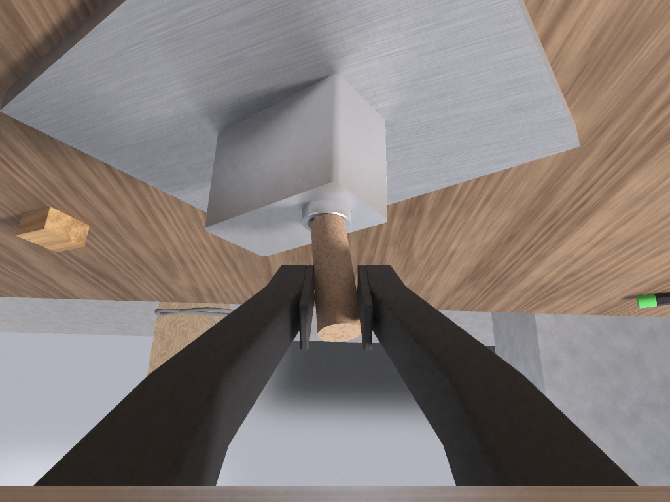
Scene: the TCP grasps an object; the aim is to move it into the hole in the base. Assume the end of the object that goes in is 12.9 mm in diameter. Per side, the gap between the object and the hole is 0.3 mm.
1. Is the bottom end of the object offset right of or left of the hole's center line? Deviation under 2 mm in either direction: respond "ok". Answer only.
ok
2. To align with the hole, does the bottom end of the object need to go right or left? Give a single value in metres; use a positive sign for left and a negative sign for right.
0.001
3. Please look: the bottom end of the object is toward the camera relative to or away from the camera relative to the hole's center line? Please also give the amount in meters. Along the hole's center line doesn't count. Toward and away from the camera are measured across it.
toward, 0.003 m
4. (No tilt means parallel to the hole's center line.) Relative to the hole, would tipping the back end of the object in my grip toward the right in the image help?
No
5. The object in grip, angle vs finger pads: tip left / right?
left
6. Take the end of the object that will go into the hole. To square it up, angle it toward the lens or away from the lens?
Toward the lens
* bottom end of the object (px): (327, 224)
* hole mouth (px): (326, 224)
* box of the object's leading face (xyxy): [310, 214, 344, 234]
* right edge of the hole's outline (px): (345, 224)
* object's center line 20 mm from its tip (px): (333, 274)
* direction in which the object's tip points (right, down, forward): [-0.10, -0.84, 0.53]
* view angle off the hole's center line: 64°
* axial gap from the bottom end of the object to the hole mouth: 0.001 m
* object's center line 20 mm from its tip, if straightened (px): (326, 279)
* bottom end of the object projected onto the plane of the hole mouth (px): (328, 220)
